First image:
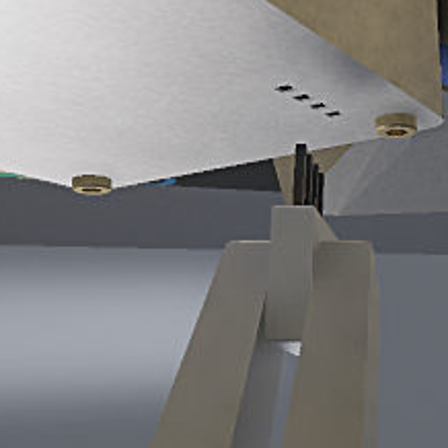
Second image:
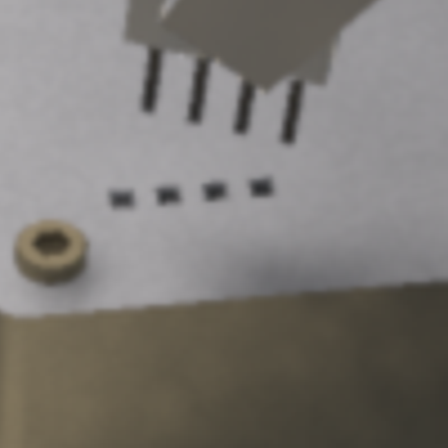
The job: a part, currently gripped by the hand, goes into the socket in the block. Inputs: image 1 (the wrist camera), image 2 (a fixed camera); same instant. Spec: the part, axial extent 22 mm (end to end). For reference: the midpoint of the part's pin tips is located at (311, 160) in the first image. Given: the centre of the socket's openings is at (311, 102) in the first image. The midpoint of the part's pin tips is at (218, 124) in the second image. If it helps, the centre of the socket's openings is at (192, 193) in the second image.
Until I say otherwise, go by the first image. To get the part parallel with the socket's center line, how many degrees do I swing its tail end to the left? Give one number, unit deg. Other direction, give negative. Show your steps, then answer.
Tip at (311, 160)
10 mm back along its center line: (306, 244)
If it were straight, that would be at (313, 245)
The difference has a component of 6.9 px to the left
At about 9.03 px/mm, that's 6.9 / 9.03 = 0.8 mm
Its tail end leans asin(0.8 / 10) = 5° that way, so its tip points to the right
=> -5
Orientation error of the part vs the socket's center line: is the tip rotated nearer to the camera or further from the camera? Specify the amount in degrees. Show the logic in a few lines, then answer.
Tip at (311, 160)
10 mm back along its center line: (306, 244)
If it were straight, that would be at (313, 245)
The difference has a component of 0.7 px nearer to the camera
At about 1.57 px/mm, that's 0.7 / 1.57 = 0.4 mm
Its tail end leans asin(0.4 / 10) = 2° that way, so its tip points further from the camera
=> further, 2 degrees
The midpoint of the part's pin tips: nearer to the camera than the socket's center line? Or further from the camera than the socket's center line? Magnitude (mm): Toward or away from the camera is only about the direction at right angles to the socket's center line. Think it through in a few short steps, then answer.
The first image: tip at (311, 160), socket at (311, 102)
The second image: tip at (218, 124), socket at (192, 193)
Let g be the gap along the axis, d the offset away from the first image's camera, and s the offset to the right in the first image
s ≈ -0.2 mm
In the first image it looks 6.6 mm out along the axis: 0.94 g + 0.34 d = 6.6
In the second image it looks 1.5 mm across the axis (right is positive): -0.93 d - 0.36 s = 1.5
Solving: g = 7.6 mm, d = -1.5 mm
=> nearer, 1.5 mm
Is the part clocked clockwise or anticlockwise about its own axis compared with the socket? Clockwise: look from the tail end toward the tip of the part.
clockwise
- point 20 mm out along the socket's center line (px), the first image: (316, 269)
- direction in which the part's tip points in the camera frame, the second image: [-0.04, 0.63, 0.78]
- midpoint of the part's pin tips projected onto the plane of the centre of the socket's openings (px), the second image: (213, 197)
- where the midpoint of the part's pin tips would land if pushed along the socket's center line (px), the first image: (308, 98)
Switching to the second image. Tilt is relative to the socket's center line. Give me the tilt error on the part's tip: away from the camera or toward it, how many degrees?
Toward the camera, 3°
